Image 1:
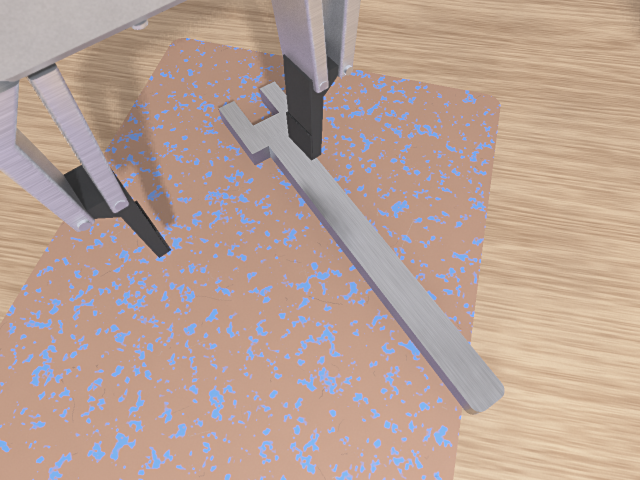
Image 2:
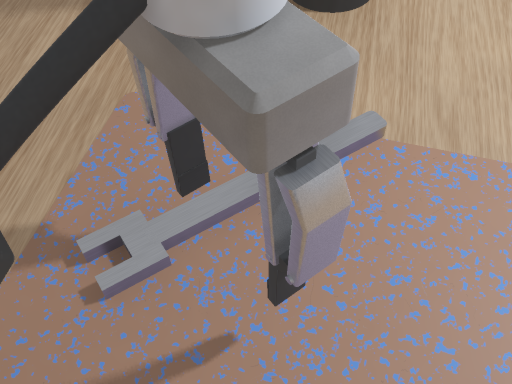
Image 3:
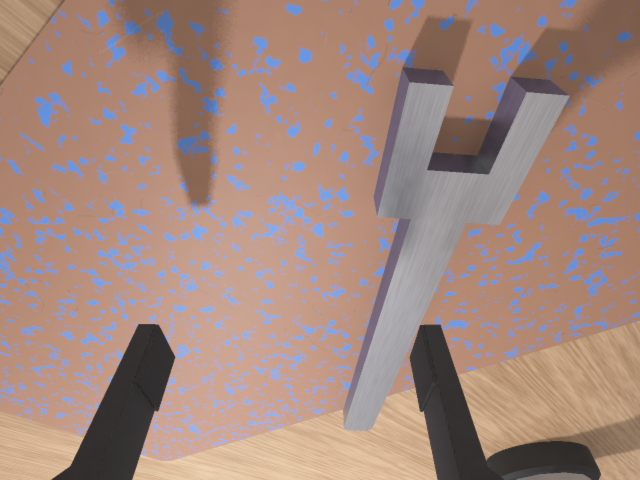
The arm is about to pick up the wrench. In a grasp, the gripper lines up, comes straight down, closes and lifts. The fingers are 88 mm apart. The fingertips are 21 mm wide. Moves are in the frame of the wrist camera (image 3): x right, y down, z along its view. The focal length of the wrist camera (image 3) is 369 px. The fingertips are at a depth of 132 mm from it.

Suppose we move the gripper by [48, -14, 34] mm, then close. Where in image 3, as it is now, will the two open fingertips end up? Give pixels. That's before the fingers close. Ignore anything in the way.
[305, 290] and [501, 290]

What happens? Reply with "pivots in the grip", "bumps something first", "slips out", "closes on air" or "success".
success
